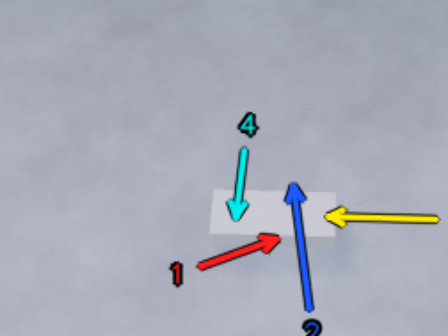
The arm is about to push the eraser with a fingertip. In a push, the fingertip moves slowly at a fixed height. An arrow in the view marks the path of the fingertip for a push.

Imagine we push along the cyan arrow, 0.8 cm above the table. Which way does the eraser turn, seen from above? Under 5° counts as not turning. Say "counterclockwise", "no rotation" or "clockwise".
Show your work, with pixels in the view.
The push goes from (244, 150) to (236, 217).
In the view, it goes mostly down.
The center of mass is at (273, 218).
The push's line passes left of the center of mass.
Pushing down, left of the center of mass, turns it counterclockwise.
Answer: counterclockwise
